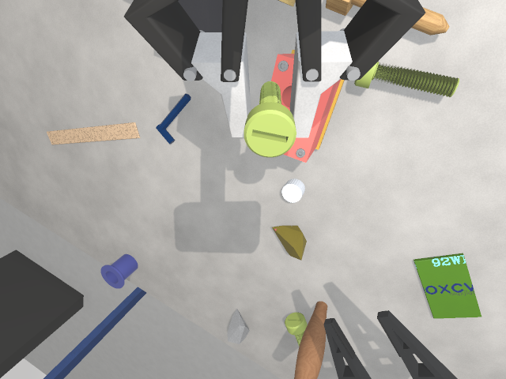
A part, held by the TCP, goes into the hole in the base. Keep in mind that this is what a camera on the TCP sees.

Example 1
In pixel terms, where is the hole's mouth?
(292, 97)
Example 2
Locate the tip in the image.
(270, 91)
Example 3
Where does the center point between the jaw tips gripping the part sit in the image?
(270, 121)
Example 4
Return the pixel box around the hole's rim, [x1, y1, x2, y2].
[282, 85, 303, 108]
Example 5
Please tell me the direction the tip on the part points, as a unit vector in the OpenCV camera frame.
[0.04, -0.60, 0.80]
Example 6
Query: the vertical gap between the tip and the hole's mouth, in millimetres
12 mm
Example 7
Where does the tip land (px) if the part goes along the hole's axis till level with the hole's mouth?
(276, 88)
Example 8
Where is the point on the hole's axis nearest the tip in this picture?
(286, 99)
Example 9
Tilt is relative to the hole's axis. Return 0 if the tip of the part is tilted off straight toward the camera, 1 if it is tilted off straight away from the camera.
1
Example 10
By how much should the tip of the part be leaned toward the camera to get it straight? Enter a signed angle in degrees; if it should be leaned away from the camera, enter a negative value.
12°
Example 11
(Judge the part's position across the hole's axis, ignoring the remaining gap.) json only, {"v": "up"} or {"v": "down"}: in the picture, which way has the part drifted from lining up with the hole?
{"v": "up"}
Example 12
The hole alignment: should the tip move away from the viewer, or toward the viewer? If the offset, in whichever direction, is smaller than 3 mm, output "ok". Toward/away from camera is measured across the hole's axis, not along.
toward
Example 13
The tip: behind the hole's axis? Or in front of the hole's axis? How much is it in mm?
behind, 8 mm
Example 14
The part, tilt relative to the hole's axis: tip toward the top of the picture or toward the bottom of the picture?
up
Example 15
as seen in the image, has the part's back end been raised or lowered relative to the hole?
it's been lowered.
